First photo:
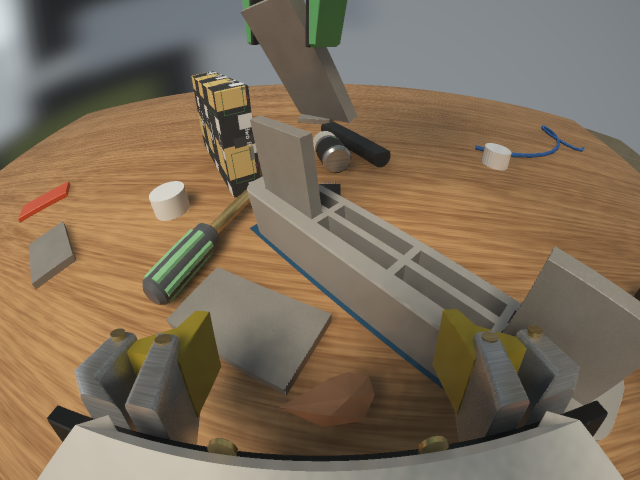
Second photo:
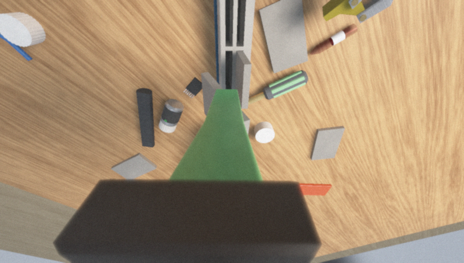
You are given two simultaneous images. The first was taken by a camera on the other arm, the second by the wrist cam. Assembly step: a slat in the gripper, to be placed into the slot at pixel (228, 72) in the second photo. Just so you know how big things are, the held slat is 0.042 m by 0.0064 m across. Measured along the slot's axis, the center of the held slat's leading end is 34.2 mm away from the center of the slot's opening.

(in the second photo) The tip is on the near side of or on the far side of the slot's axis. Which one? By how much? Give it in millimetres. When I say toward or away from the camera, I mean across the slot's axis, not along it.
5 mm to the far side
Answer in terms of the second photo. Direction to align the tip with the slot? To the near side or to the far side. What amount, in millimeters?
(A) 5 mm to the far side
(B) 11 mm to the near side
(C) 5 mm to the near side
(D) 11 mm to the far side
C
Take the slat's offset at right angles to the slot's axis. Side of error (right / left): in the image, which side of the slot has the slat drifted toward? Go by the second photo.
Left
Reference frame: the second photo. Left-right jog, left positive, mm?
-26 mm
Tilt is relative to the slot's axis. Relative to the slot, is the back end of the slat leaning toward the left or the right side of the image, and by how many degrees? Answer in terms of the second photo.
Toward the right side, 19 degrees
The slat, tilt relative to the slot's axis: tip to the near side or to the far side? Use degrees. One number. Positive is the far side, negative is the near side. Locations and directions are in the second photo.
-8
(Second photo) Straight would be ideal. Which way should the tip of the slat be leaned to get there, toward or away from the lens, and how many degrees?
Away from the lens, 8°
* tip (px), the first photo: (326, 114)
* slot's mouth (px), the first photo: (307, 190)
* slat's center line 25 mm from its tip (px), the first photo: (307, 76)
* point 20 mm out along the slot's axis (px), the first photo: (302, 157)
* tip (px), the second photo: (206, 94)
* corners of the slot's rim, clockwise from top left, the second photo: (225, 50), (232, 50), (231, 90), (225, 90)
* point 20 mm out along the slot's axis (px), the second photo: (231, 79)
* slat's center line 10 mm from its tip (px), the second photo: (209, 99)
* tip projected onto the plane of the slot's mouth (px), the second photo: (205, 79)
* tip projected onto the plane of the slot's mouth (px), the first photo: (331, 167)
